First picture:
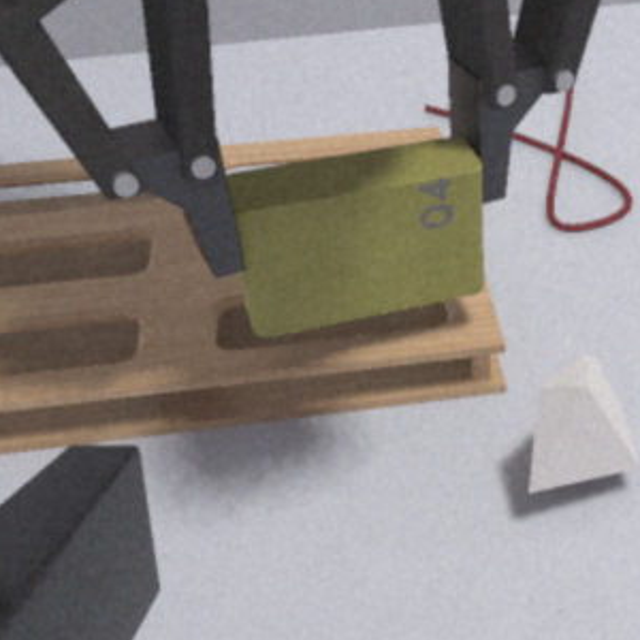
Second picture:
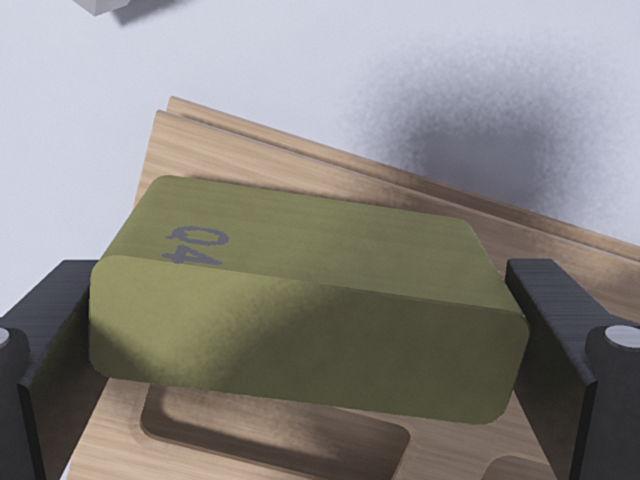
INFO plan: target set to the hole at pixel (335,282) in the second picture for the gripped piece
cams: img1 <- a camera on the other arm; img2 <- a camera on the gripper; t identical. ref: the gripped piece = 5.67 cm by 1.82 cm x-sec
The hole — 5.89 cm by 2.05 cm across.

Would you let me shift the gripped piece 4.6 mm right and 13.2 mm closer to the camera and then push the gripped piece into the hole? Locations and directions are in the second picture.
Not yet. That move goes the wrong way. Roll the gripped piece 9.1 degrees clockwise, as seen from its tail end. Move the gripped piece 4.6 mm right and 13.2 mm farther from the camera. Then push it straight in.
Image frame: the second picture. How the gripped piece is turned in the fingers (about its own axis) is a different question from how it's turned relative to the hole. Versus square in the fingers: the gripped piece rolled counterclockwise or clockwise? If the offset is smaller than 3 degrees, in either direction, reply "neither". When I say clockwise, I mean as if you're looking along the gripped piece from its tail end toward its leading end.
Clockwise
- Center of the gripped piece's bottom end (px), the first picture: [366, 295]
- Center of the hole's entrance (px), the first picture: [331, 311]
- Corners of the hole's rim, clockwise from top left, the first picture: [216, 301], [440, 277], [451, 321], [213, 348]
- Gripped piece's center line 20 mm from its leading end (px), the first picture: [358, 223]
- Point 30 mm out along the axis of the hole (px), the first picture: [317, 208]
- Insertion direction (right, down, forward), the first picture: [0.00, 0.76, 0.65]
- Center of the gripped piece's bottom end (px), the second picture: [308, 244]
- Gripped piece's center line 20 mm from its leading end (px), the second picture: [308, 298]
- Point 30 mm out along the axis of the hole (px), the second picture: [342, 368]
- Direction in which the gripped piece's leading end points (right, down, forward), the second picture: [-0.01, -0.39, 0.92]
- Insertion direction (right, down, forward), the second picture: [-0.01, -0.39, 0.92]
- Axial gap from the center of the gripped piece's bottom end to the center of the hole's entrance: 10.9 mm
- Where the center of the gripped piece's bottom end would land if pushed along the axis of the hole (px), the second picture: [308, 222]
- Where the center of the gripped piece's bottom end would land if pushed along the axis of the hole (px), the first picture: [370, 331]
